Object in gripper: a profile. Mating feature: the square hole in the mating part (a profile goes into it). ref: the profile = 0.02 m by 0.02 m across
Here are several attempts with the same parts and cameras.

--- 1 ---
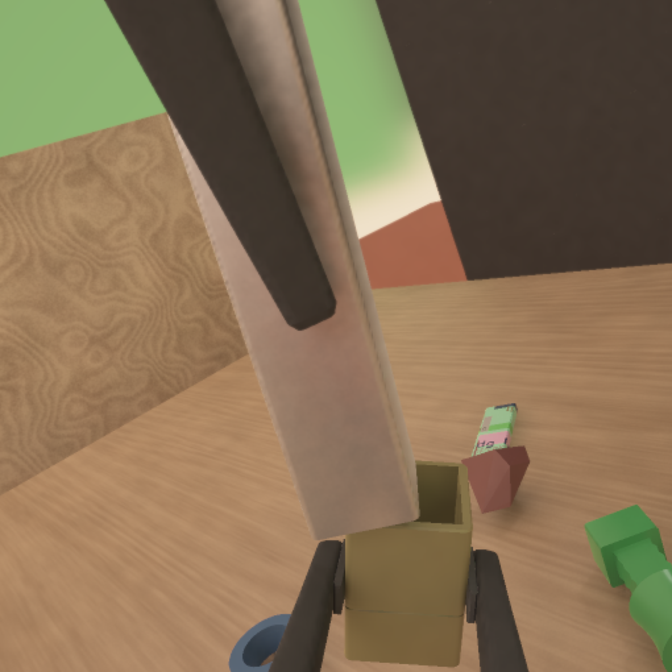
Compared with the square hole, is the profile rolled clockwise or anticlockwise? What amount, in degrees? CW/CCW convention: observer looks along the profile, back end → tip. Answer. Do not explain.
4 degrees anticlockwise
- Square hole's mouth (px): (410, 490)
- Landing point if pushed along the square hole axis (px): (366, 521)

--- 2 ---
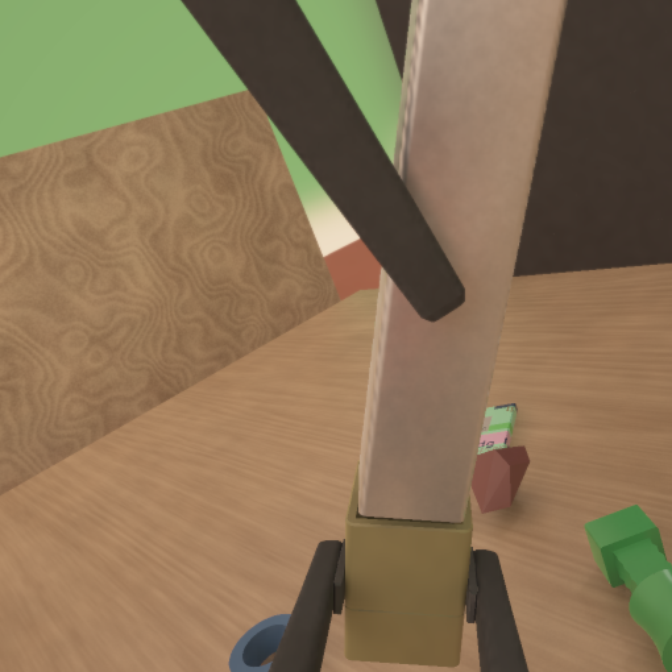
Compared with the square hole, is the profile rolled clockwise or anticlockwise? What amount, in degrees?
6 degrees anticlockwise
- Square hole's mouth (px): (410, 490)
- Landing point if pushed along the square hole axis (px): (407, 509)

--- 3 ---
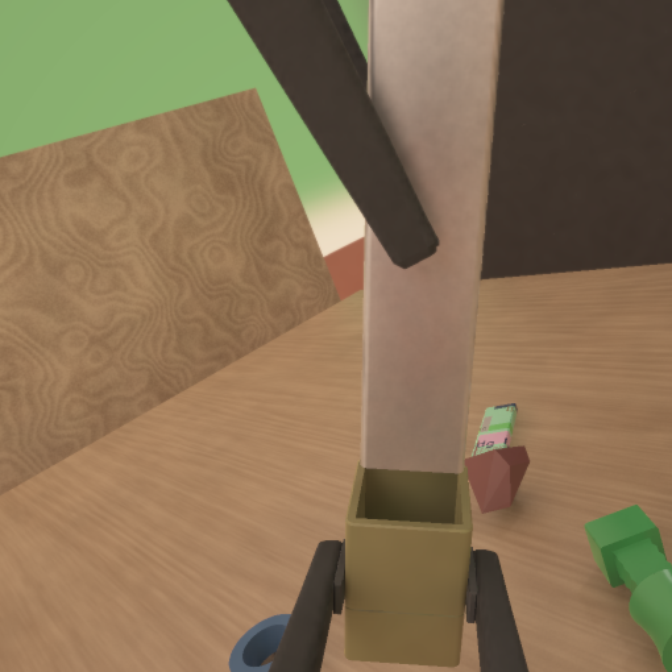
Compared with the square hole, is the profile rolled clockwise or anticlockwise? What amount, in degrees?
0 degrees
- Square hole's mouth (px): (410, 490)
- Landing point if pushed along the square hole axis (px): (410, 490)

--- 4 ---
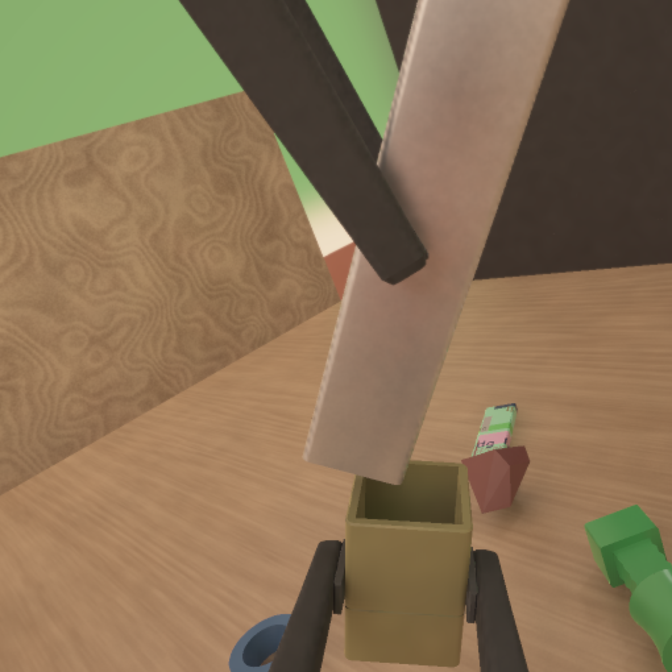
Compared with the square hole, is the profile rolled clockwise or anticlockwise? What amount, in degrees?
0 degrees
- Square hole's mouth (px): (410, 490)
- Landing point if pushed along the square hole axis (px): (357, 488)

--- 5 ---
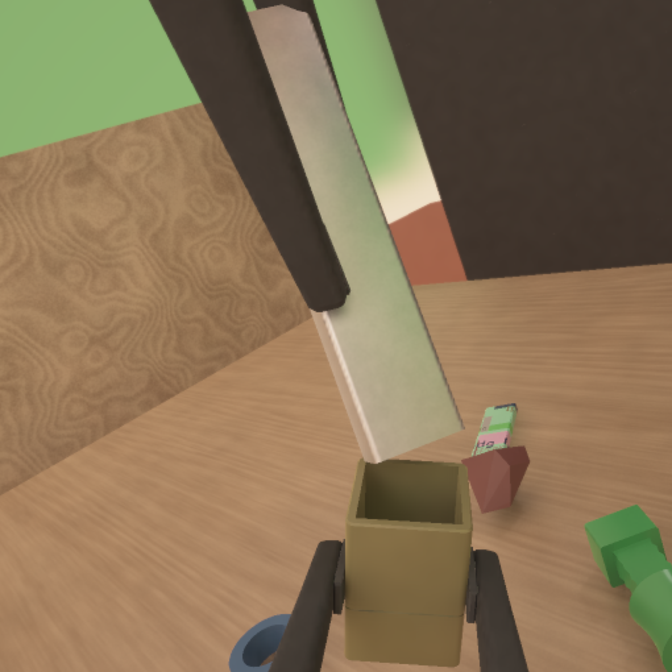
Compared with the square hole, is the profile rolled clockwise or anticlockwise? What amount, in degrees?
17 degrees anticlockwise
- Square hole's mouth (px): (410, 490)
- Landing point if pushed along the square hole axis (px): (411, 476)

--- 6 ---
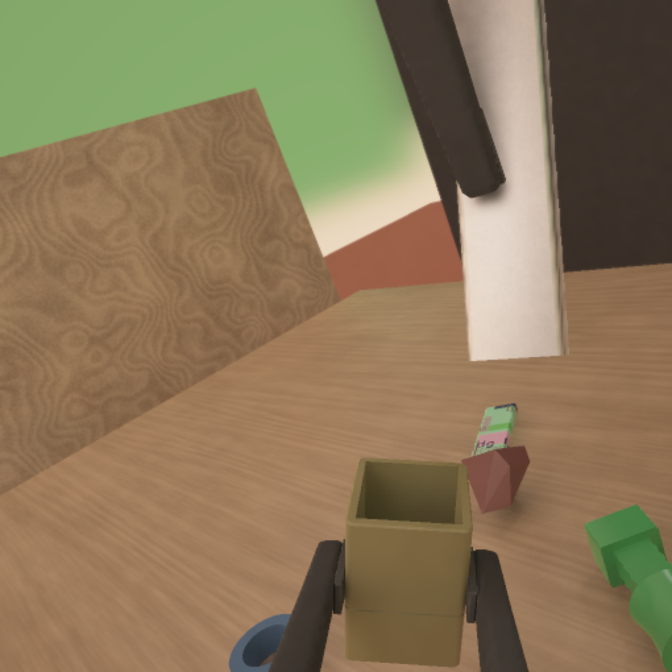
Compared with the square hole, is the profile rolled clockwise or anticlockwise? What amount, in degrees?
15 degrees clockwise
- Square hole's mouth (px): (410, 490)
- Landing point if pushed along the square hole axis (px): (509, 454)

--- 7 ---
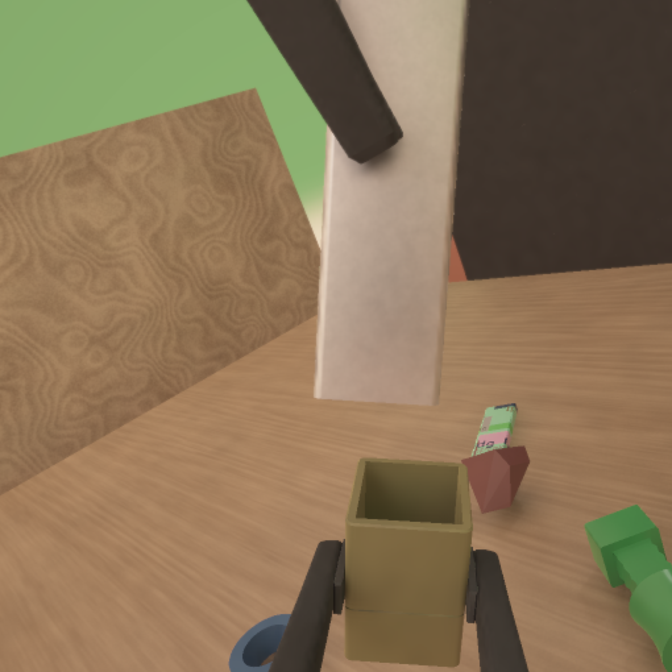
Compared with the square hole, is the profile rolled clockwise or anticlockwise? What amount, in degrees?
3 degrees anticlockwise
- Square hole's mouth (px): (410, 490)
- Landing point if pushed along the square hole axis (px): (373, 534)

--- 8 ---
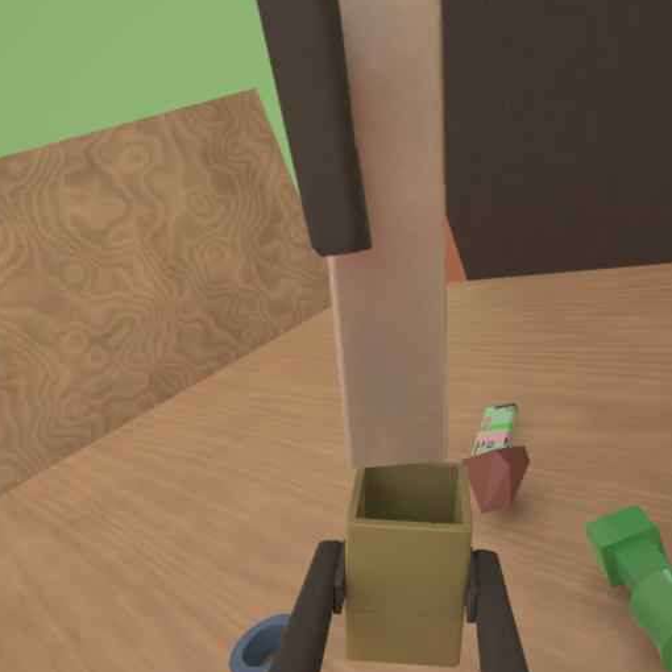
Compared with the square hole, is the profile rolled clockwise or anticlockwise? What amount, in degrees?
7 degrees anticlockwise
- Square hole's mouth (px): (410, 490)
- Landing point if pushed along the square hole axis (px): (393, 481)
